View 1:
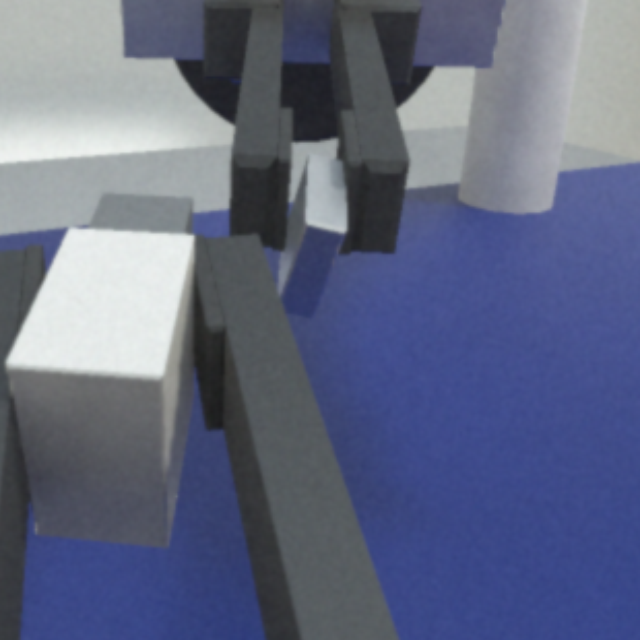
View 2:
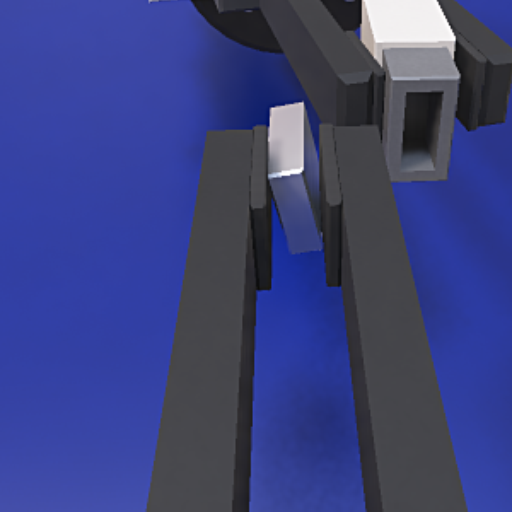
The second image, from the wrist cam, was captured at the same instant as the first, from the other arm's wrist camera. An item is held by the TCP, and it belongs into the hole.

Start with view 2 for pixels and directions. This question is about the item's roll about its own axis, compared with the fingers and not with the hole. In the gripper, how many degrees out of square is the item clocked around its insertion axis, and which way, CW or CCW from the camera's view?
11.3° CCW
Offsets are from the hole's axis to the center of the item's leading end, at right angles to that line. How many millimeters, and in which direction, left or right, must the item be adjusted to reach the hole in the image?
22 mm, right
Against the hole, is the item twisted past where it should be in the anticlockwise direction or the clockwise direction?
anticlockwise
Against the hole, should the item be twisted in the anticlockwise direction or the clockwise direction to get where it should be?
clockwise
